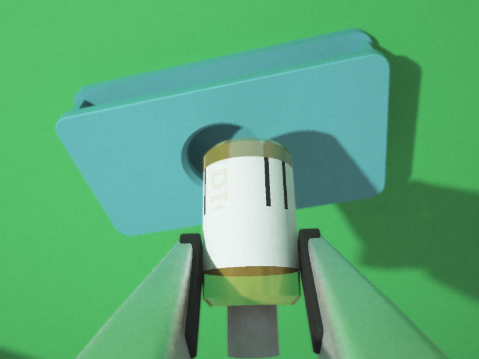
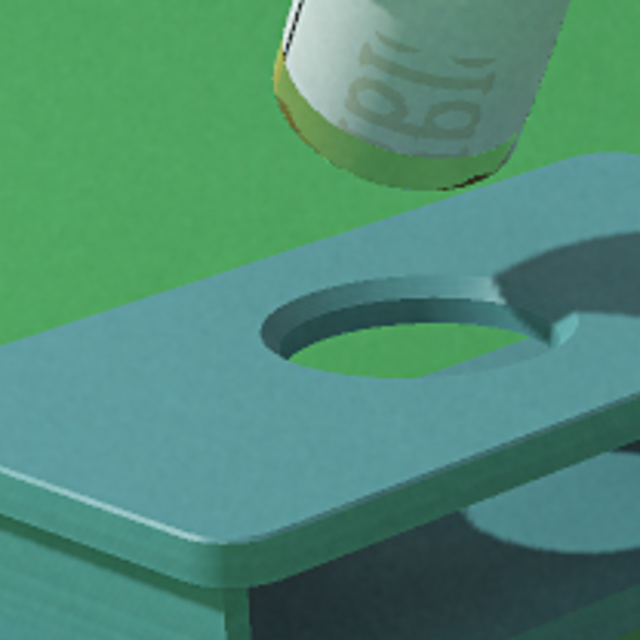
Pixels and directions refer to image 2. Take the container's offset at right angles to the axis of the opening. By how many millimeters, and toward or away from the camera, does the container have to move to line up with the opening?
17 mm toward the camera.
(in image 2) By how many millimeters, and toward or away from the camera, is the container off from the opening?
17 mm away from the camera.
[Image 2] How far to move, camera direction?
17 mm toward the camera.
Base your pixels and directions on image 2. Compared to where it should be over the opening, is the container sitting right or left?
left
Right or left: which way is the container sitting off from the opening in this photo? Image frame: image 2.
left
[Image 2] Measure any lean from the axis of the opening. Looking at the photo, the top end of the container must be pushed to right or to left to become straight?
left
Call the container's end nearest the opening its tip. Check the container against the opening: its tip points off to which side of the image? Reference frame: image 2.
Left
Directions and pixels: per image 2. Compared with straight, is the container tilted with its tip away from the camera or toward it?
It's tilted with its tip away from the camera.
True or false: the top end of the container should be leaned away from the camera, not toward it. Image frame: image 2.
True
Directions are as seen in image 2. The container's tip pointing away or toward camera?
away
